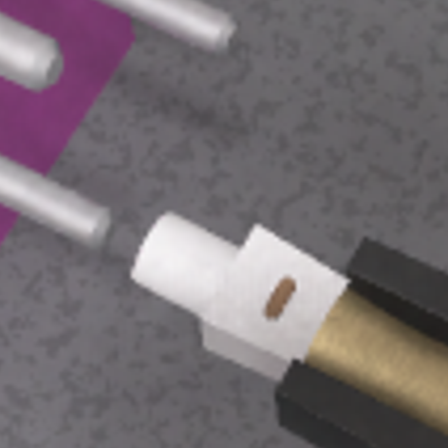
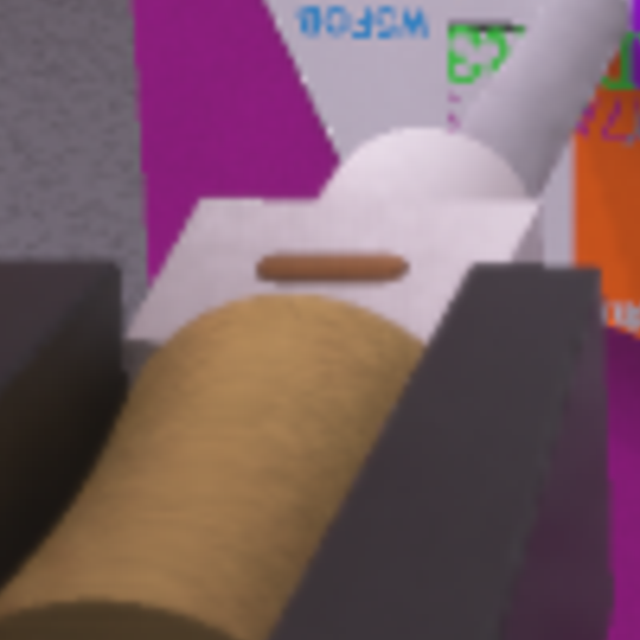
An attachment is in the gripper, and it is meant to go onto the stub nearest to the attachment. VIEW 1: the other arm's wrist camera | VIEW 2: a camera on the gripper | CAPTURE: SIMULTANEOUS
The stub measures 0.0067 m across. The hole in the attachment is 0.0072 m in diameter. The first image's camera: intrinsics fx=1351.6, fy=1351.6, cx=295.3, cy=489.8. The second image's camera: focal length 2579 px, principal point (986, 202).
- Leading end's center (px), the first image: (152, 247)
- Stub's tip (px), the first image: (109, 233)
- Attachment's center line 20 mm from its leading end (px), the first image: (269, 308)
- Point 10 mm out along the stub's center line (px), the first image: (166, 261)
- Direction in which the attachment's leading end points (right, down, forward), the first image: [-0.88, -0.47, 0.09]
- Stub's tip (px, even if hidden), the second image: (455, 232)
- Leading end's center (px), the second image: (430, 227)
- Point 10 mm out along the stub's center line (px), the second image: (421, 287)
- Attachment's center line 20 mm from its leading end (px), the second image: (350, 377)
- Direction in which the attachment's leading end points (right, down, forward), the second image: [-0.01, -0.35, 0.94]
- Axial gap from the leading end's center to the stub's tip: 7.9 mm
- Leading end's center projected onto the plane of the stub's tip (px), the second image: (457, 186)
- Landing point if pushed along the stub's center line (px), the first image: (107, 224)
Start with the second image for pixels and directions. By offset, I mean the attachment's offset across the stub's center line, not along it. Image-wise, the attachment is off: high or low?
High
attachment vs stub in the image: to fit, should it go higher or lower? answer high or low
low
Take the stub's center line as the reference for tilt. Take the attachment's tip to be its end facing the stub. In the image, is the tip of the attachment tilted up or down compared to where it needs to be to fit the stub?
up
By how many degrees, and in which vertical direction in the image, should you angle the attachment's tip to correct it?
3.4° down
